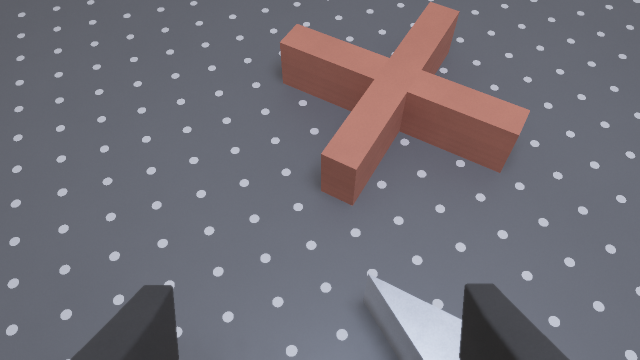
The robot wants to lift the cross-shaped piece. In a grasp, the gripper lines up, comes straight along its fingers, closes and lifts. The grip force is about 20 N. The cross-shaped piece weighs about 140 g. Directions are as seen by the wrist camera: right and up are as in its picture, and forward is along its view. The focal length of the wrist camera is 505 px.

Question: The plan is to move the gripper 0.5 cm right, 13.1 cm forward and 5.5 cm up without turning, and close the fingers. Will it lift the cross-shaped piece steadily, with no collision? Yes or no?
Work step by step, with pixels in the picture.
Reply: Open fingertips: (257, 148) and (402, 147)
Their height above the table: 1.3 cm
Way in: clear.
The fingers overlap it by 3.3 cm from their tips.
Width at the pads: 3.7 cm
Once gripped, the pads press on it head-on.
Weight: about 140 g
Center of mass: (394, 95)
The pads can hold that.
Answer: Yes
